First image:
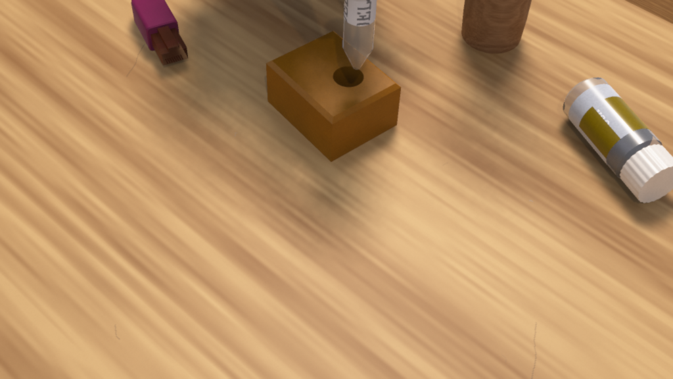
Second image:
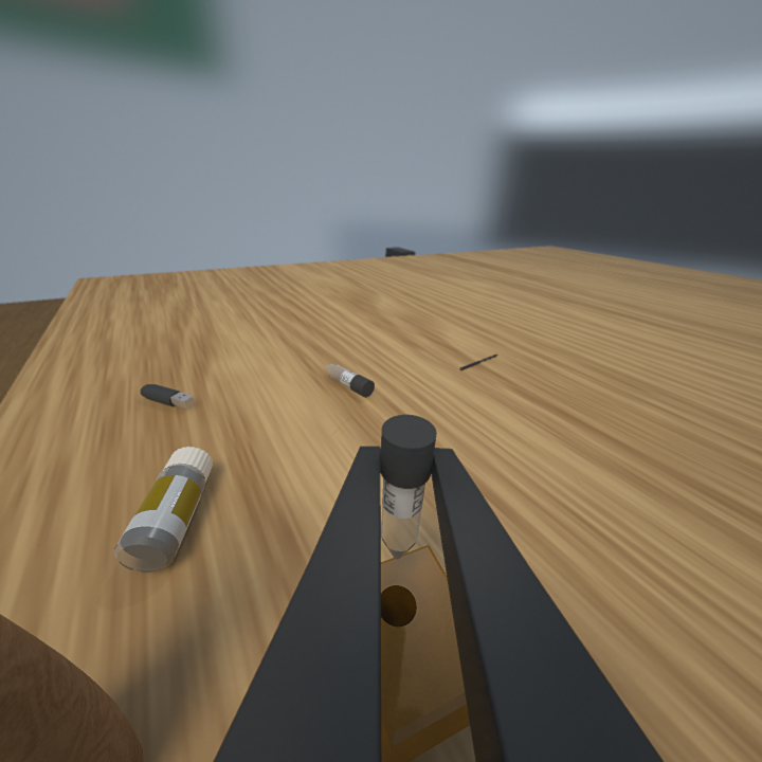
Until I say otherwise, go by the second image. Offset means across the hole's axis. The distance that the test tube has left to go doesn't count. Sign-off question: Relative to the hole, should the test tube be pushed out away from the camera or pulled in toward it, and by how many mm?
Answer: In toward the camera, 8.6 mm

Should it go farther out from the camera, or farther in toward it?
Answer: Farther in toward the camera, 8.6 mm.

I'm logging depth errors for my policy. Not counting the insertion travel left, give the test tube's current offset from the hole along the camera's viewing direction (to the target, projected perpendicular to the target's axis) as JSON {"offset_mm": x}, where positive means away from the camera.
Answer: {"offset_mm": 8.6}

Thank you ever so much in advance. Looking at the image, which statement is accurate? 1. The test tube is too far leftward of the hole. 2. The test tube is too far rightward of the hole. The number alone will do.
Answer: 1
